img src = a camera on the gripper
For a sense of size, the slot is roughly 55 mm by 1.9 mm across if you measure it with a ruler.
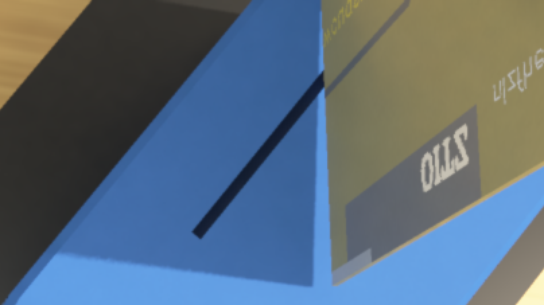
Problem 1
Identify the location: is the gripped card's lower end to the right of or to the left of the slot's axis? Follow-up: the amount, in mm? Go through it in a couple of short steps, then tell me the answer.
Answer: Tip at (328, 121), slot at (300, 107)
Gap along the axis ≈ 1.4 mm
Pushed straight in, it lands at (324, 123)
Its miss has a component of 23.9 px to the right
Scale that way ≈ 6.05 px/mm
Offset = 23.9 / 6.05 = 4.0 mm
Answer: right, 4.0 mm

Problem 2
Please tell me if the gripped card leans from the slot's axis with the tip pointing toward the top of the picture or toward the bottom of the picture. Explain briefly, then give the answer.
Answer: Tip at (328, 121)
30 mm back along its center line: (399, 47)
If it were straight, that would be at (413, 57)
The difference has a component of 10.3 px toward the top of the picture
At about 7.25 px/mm, that's 10.3 / 7.25 = 1.4 mm
Its rear end leans asin(1.4 / 30) = 3° that way, so its tip points toward the bottom of the picture
Answer: down

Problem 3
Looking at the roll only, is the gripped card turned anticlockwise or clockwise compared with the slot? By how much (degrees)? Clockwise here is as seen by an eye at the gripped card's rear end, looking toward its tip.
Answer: anticlockwise, 39°

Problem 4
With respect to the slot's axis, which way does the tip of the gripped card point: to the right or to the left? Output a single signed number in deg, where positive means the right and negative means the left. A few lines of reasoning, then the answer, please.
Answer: Tip at (328, 121)
30 mm back along its center line: (399, 47)
If it were straight, that would be at (413, 57)
The difference has a component of 13.3 px to the left
At about 7.23 px/mm, that's 13.3 / 7.23 = 1.8 mm
Its rear end leans asin(1.8 / 30) = 3° that way, so its tip points to the right
Answer: +3

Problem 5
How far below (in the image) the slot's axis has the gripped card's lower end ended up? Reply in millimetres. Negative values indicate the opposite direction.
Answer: +2.7

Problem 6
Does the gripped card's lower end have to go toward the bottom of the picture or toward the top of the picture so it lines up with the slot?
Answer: up

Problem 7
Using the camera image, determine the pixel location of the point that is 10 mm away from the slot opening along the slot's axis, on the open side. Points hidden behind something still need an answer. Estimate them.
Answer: (324, 87)
